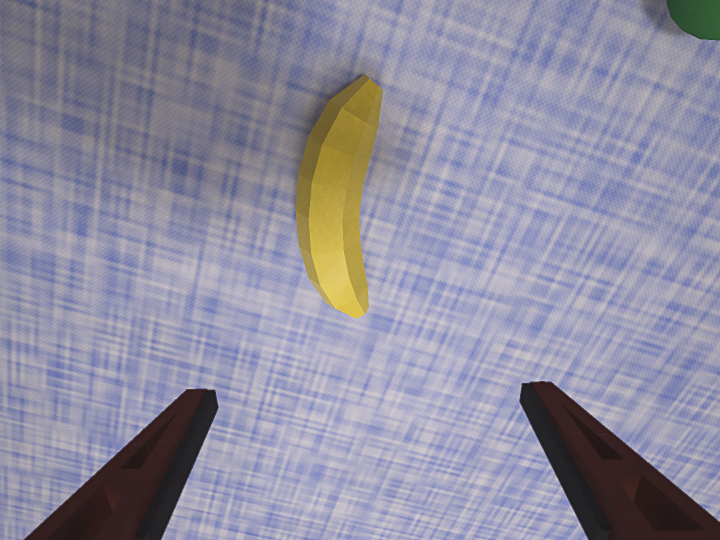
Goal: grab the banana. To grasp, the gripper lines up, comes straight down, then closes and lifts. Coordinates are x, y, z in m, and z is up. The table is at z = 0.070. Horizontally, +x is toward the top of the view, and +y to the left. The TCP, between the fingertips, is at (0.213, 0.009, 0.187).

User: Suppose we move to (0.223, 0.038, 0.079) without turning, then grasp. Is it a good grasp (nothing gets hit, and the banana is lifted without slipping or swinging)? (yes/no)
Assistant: yes

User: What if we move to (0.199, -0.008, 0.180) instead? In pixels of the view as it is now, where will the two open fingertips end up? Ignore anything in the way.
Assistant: (309, 427) and (575, 421)

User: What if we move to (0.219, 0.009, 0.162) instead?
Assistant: (244, 311) and (490, 305)

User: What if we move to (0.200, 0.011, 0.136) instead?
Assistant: (266, 325) and (455, 320)
